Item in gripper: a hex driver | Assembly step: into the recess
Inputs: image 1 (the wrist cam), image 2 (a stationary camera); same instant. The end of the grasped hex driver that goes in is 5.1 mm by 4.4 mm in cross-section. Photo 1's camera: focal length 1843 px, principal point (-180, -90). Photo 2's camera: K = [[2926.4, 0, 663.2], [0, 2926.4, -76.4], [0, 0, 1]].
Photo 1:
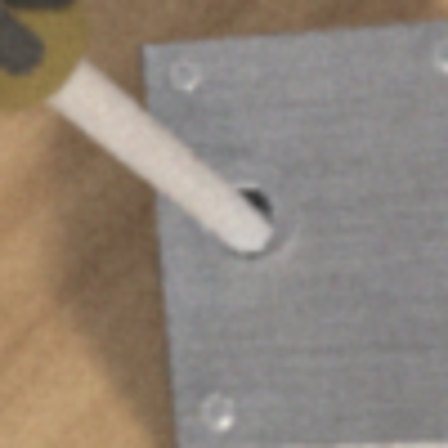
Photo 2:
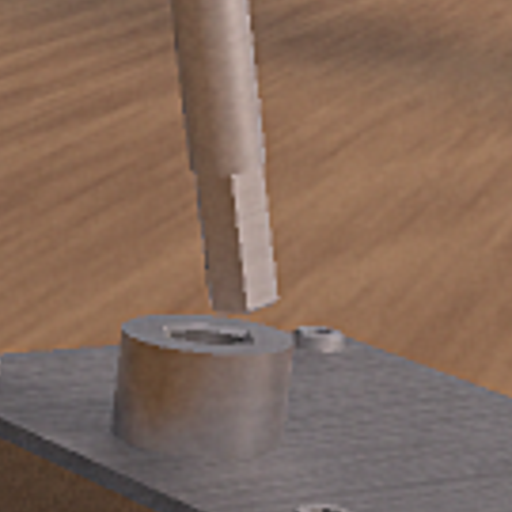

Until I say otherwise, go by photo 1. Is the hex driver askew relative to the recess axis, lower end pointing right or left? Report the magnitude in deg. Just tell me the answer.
Right, 15°
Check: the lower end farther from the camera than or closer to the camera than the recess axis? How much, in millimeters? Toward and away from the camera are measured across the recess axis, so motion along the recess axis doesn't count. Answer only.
Closer, 4 mm
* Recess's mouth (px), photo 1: (247, 209)
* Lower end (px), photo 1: (249, 232)
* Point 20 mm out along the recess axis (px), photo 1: (245, 158)
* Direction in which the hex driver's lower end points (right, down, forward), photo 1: [0.47, 0.38, 0.80]
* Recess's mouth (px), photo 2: (208, 333)
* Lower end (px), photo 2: (244, 302)
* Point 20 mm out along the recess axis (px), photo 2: (240, 47)
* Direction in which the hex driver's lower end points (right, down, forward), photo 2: [0.07, 0.97, 0.25]
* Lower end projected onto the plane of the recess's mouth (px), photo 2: (239, 346)
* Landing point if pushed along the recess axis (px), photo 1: (250, 239)
